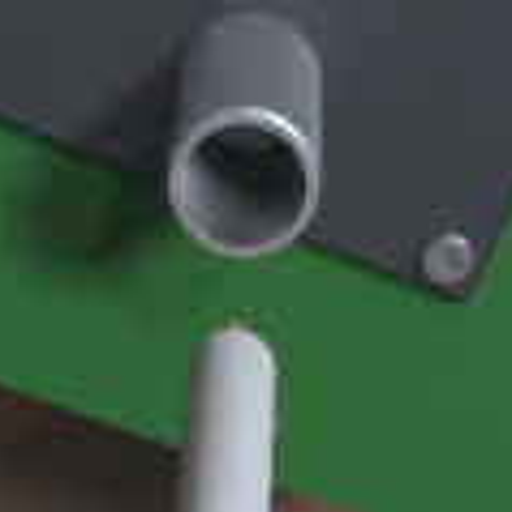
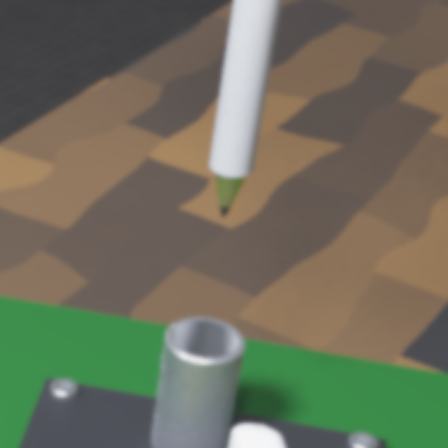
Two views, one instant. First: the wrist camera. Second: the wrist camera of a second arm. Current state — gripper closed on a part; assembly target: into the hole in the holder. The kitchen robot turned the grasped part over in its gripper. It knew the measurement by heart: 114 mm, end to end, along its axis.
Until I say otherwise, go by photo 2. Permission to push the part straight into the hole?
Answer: Yes. It's lined up and straight, so slide it straight in.
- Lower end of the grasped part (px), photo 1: [235, 317]
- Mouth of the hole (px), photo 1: [243, 186]
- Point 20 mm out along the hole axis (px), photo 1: [237, 270]
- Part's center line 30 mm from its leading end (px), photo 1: [224, 474]
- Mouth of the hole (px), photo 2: [205, 338]
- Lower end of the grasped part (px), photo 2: [223, 216]
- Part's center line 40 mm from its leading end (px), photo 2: [255, 16]
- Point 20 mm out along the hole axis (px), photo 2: [218, 255]
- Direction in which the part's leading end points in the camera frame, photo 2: [-0.06, 0.76, 0.65]
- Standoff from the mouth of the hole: 2.8 cm
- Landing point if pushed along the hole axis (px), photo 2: [204, 336]
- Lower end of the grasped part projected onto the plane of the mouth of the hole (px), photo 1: [243, 195]
